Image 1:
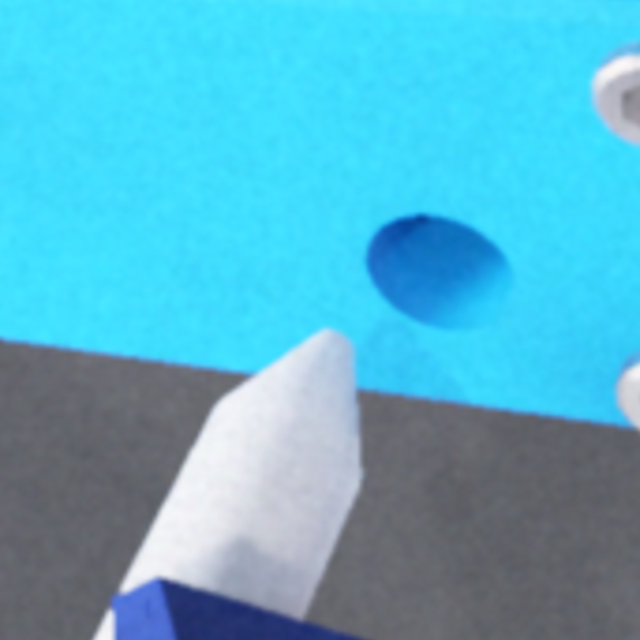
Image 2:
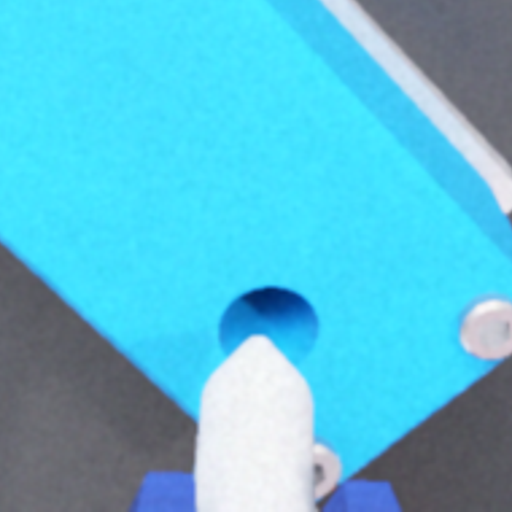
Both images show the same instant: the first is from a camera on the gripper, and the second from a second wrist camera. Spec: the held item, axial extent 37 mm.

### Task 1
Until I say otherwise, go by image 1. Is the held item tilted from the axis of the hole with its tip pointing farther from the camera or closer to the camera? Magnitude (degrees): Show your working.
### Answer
If it were straight, the held item would be seen about 48° from end-on
It's seen about 53° from end-on
Its rear end leans 53 - 48 = 5° farther from the camera, so its tip points closer to the camera
Answer: 5° closer
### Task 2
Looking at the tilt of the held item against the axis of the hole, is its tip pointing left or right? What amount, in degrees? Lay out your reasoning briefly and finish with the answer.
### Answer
Tip at [335, 344]
10 mm back along its center line: [276, 468]
If it were straight, that would be at [291, 466]
The difference has a component of 13.9 px left
At about 17.1 px/mm, that's 13.9 / 17.1 = 0.8 mm
Its rear end leans asin(0.8 / 10) = 5° that way, so its tip points right
Answer: 5° right
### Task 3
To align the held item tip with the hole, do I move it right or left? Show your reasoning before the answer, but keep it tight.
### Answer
Tip at [335, 344], hole at [439, 273]
Gap along the axis ≈ 8.9 mm
Pushed straight in, it lands at [369, 247]
Its miss has a component of 74.5 px left
Scale that way ≈ 15.18 px/mm
Offset = 74.5 / 15.18 = 4.9 mm
Answer: Right
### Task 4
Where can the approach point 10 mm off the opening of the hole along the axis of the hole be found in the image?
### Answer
[405, 384]
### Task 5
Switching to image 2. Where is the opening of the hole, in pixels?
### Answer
[268, 330]
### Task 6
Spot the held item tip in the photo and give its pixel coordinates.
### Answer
[258, 347]
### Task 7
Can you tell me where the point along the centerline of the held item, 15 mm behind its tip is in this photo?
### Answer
[255, 454]
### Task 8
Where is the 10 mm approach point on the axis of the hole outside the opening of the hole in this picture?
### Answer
[278, 395]
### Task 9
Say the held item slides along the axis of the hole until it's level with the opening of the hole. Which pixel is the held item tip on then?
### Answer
[250, 291]
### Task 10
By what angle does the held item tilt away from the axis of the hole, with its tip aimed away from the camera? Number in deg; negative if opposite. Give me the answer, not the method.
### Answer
+4
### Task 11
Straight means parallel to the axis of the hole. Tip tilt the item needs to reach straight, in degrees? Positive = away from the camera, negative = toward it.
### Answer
-4°
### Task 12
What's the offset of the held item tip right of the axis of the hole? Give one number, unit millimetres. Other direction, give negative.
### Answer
-1.2
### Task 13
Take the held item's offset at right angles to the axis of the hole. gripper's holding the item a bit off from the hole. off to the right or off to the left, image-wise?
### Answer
to the left
